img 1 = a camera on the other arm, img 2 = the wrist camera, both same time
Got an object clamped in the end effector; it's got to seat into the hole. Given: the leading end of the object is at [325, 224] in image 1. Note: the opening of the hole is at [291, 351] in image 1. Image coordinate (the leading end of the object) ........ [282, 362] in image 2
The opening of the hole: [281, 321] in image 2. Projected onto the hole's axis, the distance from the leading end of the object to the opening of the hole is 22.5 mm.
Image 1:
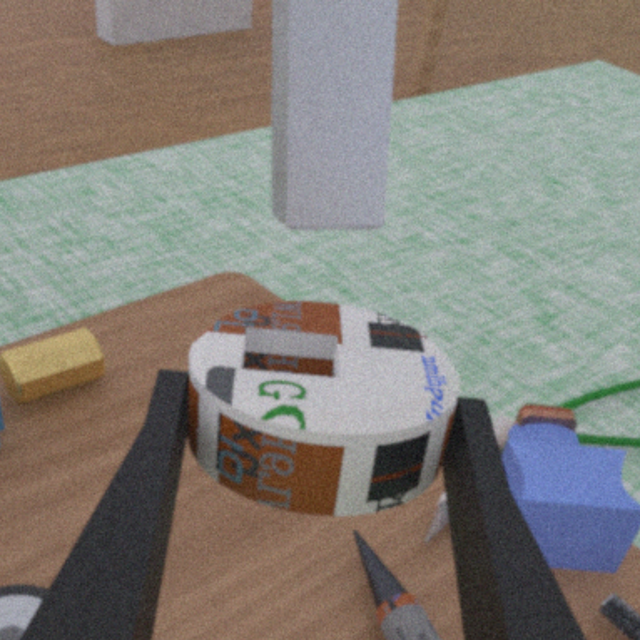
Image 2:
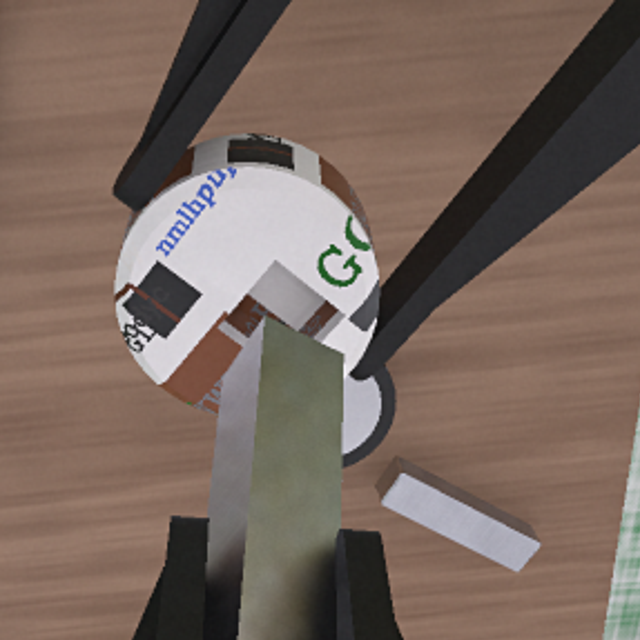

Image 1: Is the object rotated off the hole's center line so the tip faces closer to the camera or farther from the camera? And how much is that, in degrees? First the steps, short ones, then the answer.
If it were straight, the object would be seen about 73° from end-on
It's seen about 83° from end-on
Its tail end leans 83 - 73 = 10° farther from the camera, so its tip points closer to the camera
=> closer, 10 degrees
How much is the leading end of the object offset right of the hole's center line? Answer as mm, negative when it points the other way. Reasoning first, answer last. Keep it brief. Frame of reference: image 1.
Tip at [325, 224], hole at [291, 351]
Gap along the axis ≈ 22.5 mm
Pushed straight in, it lands at [308, 362]
Its miss has a component of 19.0 px right
Scale that way ≈ 6.09 px/mm
Offset = 19.0 / 6.09 = 3.1 mm
=> 3.1
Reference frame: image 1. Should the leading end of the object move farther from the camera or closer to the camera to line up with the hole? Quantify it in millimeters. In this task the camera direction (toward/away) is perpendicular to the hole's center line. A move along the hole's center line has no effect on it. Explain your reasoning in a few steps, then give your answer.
Image 1: tip at [325, 224], hole at [291, 351]
Image 2: tip at [282, 362], hole at [281, 321]
Let g be the gap along the axis, d the offset away from image 1's camera, and s the offset to the right in image 1
s ≈ 3.1 mm
In image 1 it looks 18.8 mm out along the axis: 0.9 g + 0.43 d - 0.01 s = 18.8
In image 2 it looks 0.0 mm across the axis (right is positive): -0.69 d - 0.72 s = 0.0
Solving: g = 22.5 mm, d = -3.2 mm
=> farther, 3.2 mm
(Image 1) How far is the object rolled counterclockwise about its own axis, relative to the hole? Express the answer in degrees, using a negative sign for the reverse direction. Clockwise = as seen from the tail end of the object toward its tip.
10
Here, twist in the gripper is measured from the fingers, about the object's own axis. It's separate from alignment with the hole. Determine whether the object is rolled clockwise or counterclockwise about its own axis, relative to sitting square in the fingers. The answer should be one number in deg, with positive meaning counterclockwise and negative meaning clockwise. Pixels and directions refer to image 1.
-23
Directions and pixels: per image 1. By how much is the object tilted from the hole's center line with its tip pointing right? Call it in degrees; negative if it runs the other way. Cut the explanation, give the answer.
5
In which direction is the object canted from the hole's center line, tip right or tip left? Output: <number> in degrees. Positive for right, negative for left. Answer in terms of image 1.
5
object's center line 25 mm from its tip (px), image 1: [331, 29]
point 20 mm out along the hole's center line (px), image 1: [303, 231]
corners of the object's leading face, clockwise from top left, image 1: [277, 219], [355, 219], [377, 229], [291, 230]
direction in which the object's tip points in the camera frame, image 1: [-0.02, 0.90, 0.43]
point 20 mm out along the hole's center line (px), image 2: [282, 380]
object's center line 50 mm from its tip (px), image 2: [265, 617]
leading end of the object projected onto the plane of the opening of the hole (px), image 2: [280, 297]
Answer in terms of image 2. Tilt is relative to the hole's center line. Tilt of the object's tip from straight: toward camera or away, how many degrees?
Toward, 11°
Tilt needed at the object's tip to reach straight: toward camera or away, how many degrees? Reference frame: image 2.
Away, 11°
